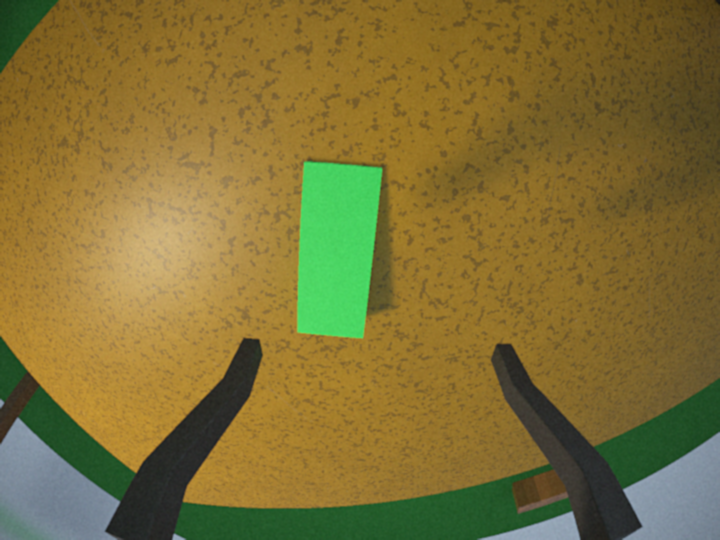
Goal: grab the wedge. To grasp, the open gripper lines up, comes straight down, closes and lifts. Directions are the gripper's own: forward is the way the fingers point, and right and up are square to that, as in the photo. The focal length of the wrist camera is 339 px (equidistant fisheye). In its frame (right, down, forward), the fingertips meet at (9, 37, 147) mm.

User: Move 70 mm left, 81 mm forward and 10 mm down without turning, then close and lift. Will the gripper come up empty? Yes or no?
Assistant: Yes

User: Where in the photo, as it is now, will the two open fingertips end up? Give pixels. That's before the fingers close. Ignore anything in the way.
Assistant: (198, 270) and (349, 275)

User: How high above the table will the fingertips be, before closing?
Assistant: 8 mm

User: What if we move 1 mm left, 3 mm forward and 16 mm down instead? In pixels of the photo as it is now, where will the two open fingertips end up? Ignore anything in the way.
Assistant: (265, 366) and (480, 370)

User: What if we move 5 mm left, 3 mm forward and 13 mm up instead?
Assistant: (248, 321) and (488, 327)

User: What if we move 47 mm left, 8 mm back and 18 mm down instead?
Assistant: (177, 375) and (391, 392)

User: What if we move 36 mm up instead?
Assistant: (248, 281) and (514, 288)
